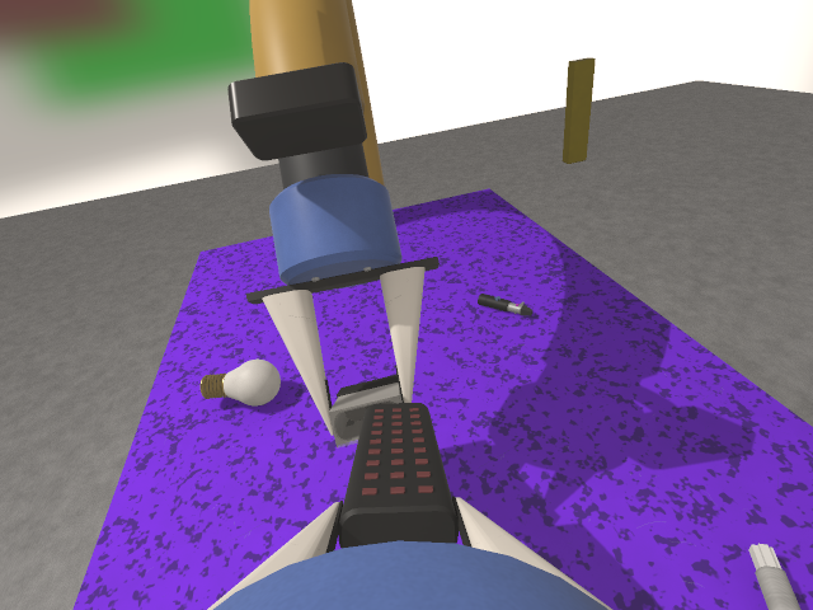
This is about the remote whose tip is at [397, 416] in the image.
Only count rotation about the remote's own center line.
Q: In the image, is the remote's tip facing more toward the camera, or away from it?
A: away
